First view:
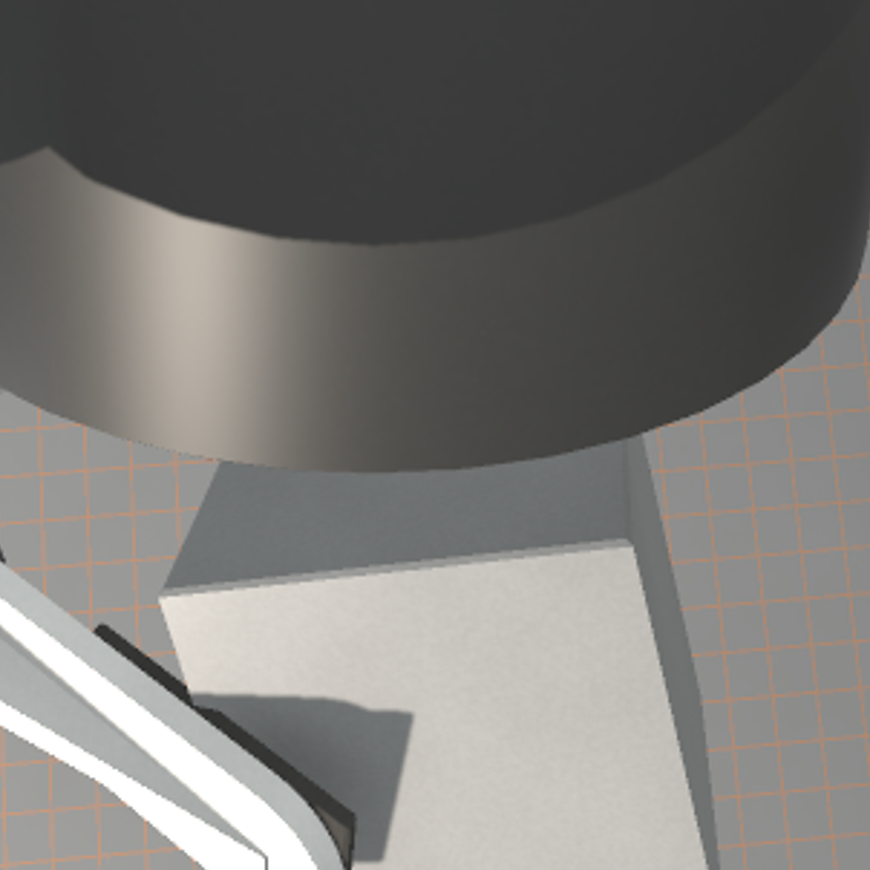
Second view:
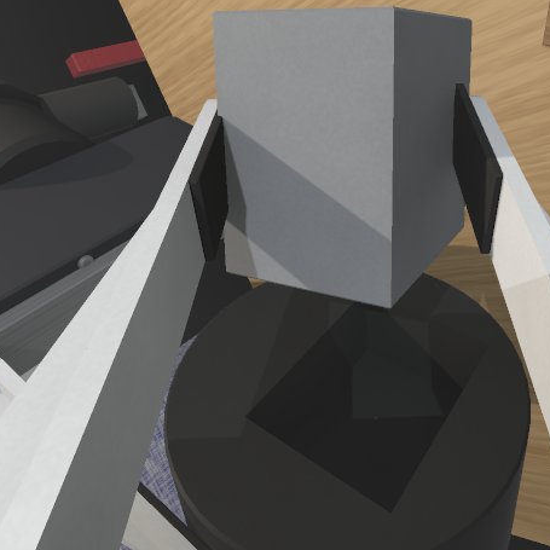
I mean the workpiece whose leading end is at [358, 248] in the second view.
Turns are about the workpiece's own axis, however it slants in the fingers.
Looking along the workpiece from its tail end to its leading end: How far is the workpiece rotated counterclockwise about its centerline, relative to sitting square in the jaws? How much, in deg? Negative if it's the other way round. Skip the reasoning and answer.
-27.7
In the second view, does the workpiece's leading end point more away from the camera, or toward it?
Away
